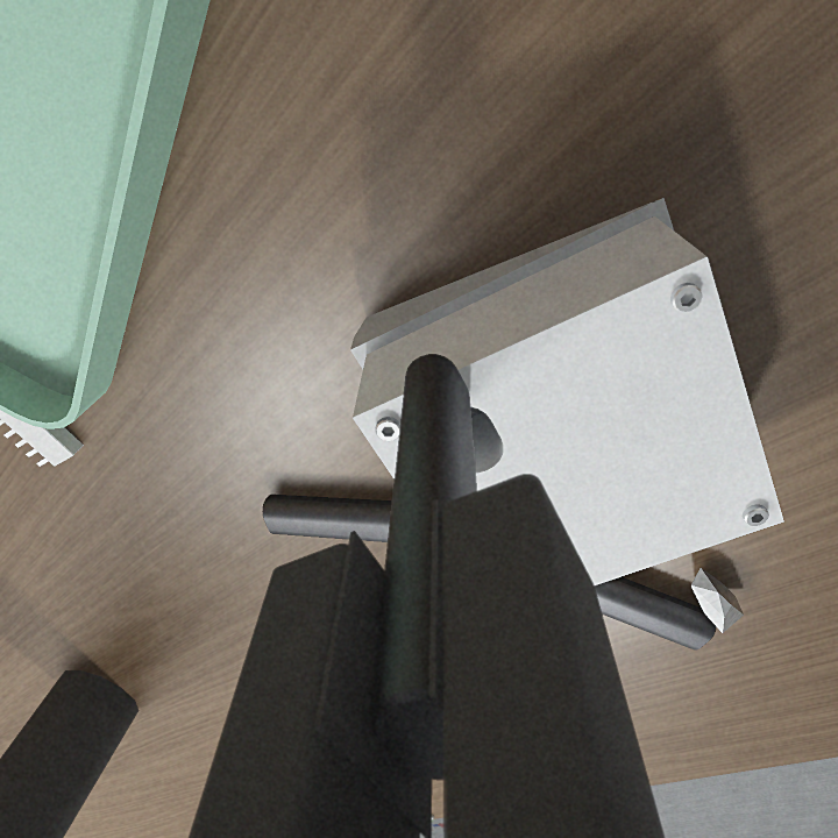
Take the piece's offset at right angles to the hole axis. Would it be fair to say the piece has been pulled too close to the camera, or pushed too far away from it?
pulled
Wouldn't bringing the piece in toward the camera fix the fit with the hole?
No
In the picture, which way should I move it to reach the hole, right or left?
right
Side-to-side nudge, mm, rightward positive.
5.8 mm
